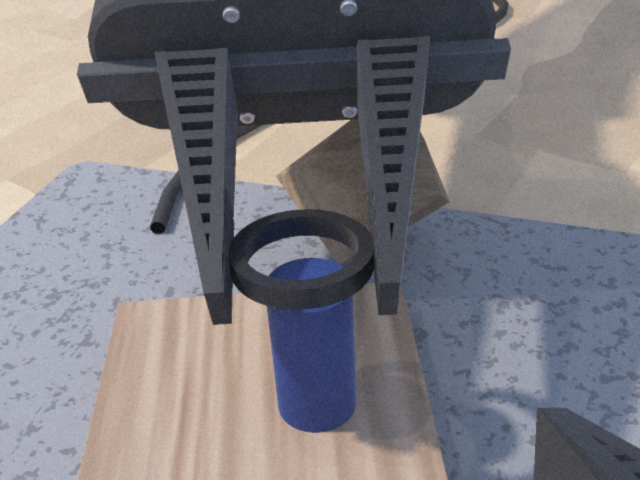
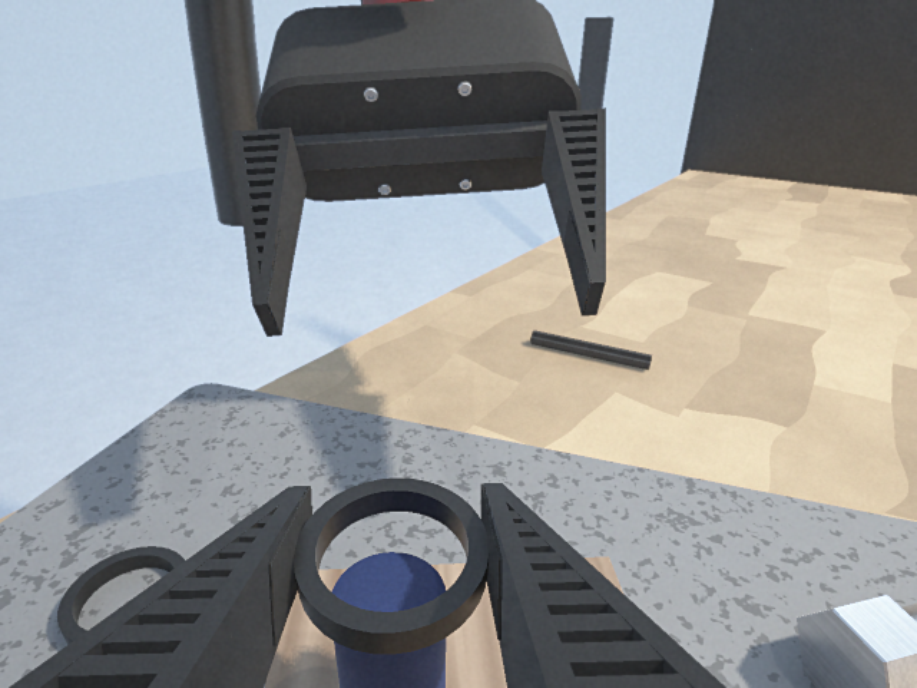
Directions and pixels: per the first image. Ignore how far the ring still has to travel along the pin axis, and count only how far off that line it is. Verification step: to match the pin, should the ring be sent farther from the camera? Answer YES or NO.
YES
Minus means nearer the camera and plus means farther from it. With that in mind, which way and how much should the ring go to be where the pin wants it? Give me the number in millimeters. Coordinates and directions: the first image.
+1 mm
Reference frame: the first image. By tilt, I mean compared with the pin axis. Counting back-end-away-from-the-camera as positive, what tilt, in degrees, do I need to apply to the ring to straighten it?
-2 degrees
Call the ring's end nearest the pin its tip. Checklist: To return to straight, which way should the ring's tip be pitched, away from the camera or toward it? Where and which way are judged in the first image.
The tip should be pitched 2° away from the camera.
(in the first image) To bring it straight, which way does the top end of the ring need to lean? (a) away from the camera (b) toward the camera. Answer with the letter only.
b
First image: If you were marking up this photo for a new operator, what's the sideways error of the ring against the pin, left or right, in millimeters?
Left, 1 mm
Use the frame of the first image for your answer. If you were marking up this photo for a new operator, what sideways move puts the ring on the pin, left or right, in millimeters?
Right, 1 mm
